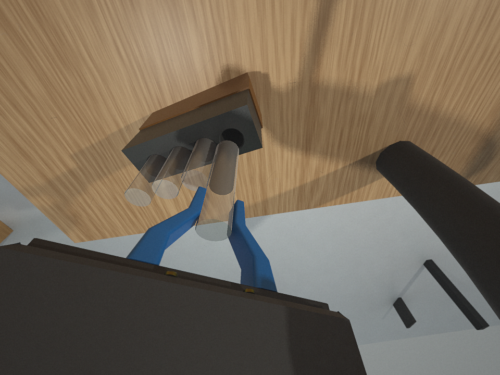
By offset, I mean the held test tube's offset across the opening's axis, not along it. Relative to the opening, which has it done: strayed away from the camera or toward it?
away
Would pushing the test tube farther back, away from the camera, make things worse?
Yes
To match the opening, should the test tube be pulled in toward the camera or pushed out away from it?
Pulled in
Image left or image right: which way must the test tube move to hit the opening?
Image right
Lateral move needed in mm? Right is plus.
2.2 mm
